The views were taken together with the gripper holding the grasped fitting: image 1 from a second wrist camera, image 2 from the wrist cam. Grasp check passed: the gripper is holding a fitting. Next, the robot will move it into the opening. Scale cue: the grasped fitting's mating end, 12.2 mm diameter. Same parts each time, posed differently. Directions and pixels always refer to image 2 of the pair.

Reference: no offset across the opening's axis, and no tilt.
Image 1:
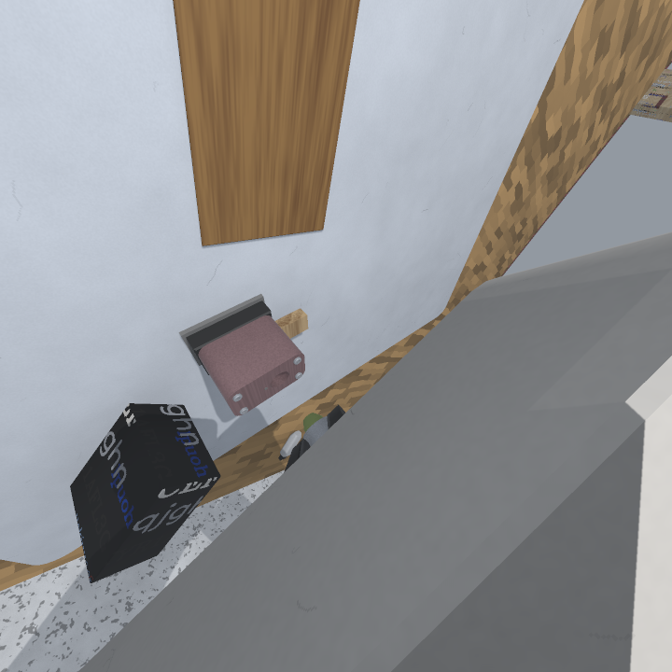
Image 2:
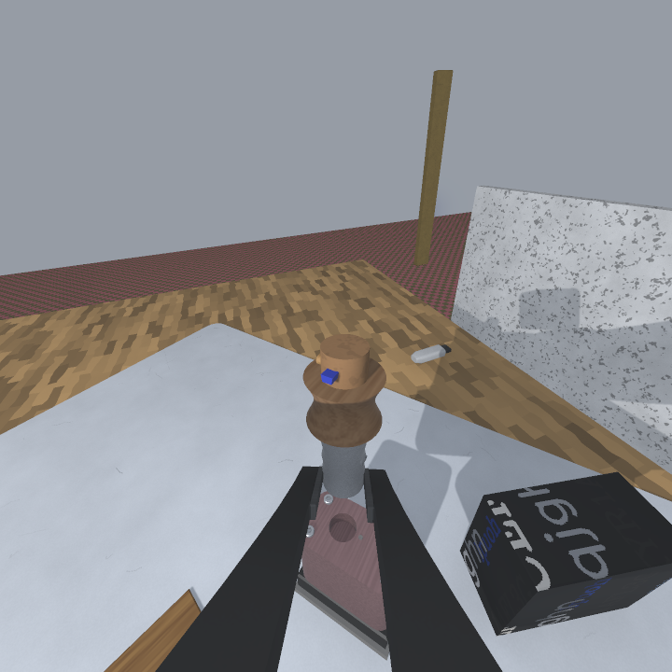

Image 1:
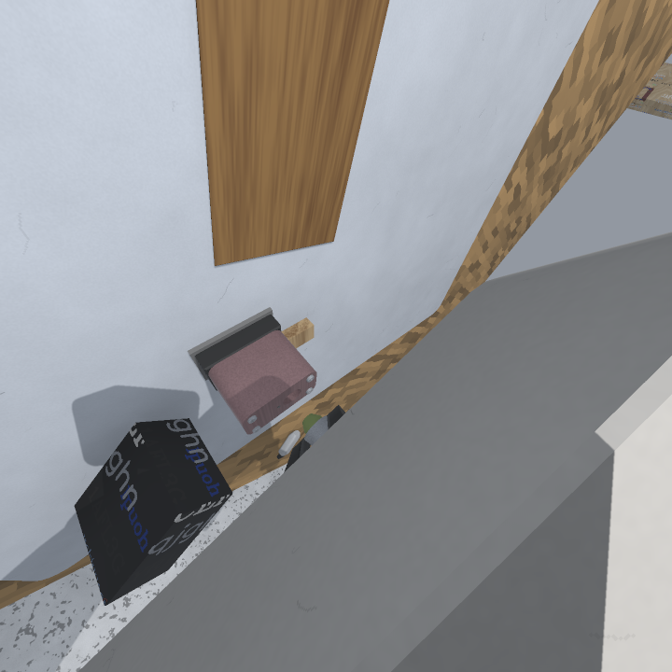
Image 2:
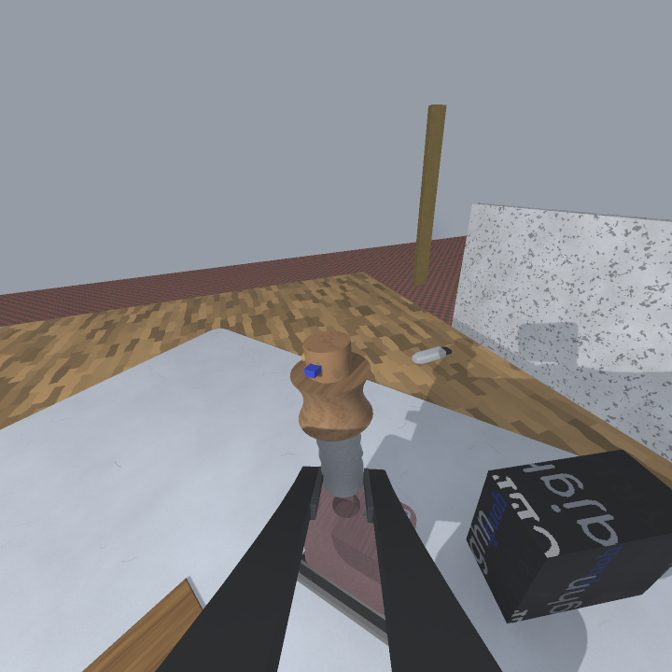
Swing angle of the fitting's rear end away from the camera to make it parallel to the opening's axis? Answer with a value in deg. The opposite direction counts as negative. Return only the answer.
+1
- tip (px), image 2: [345, 489]

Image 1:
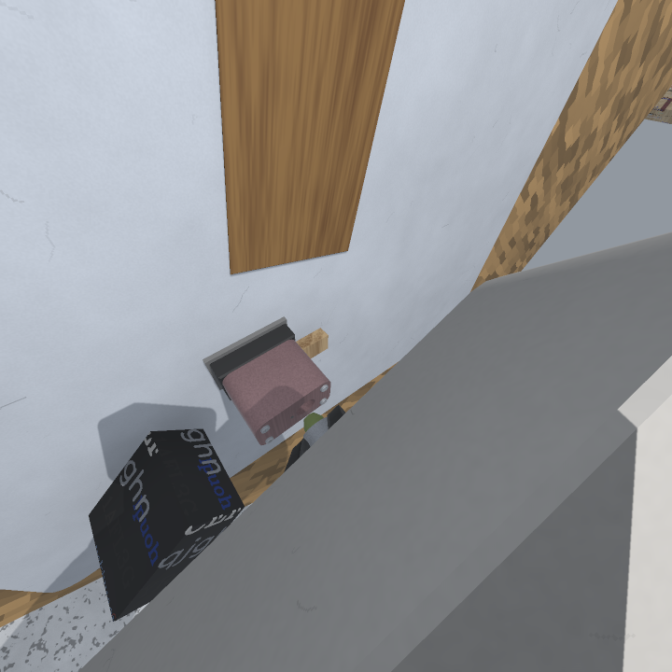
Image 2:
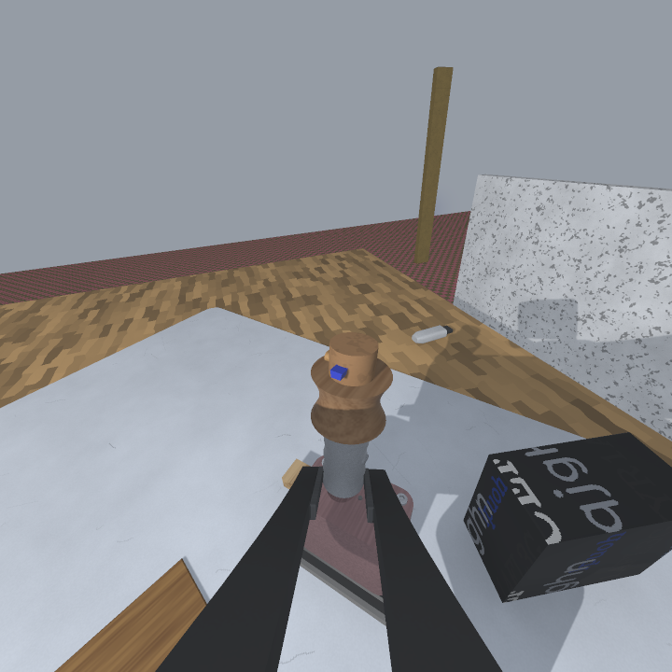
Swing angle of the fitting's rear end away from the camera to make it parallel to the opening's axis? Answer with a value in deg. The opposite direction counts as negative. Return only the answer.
-1
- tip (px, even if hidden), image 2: [342, 489]
